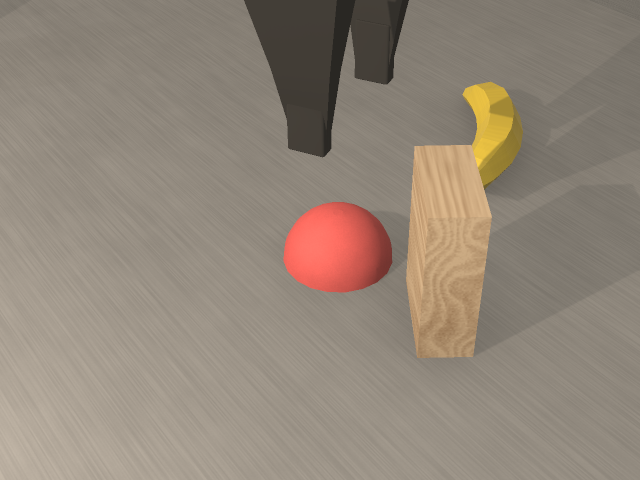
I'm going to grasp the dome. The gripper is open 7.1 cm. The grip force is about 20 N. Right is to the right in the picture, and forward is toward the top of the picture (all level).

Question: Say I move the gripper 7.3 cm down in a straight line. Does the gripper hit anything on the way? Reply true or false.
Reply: false
